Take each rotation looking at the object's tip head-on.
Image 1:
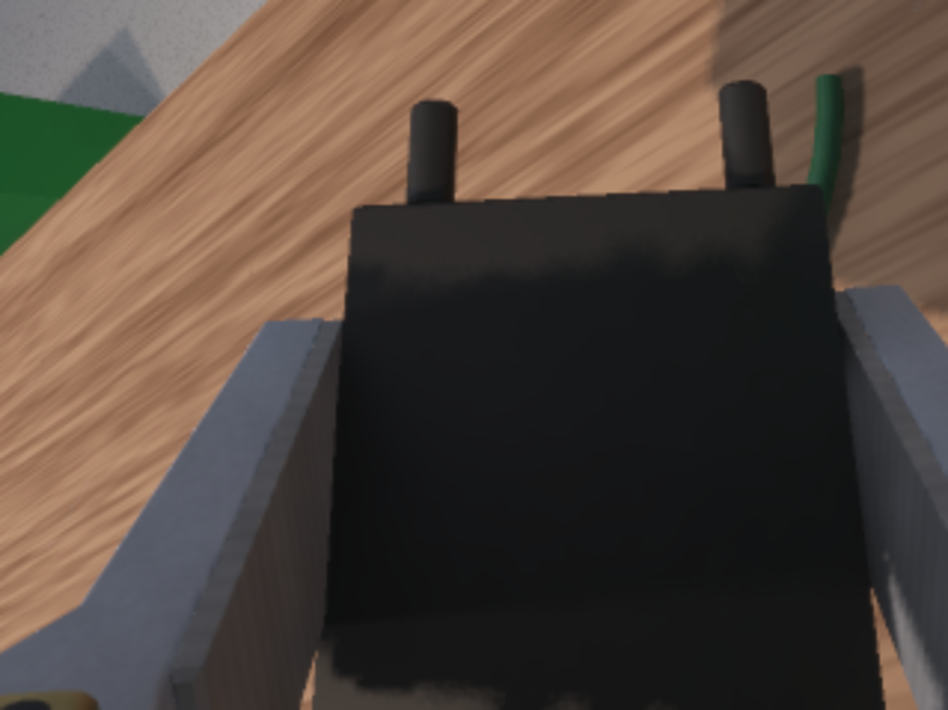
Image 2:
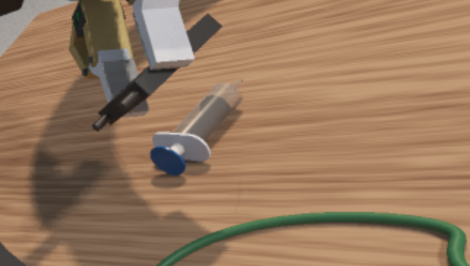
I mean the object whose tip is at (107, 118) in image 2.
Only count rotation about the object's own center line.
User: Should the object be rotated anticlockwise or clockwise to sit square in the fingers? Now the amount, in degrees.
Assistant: 8 deg anticlockwise

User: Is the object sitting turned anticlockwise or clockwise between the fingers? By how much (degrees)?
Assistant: 8 deg clockwise
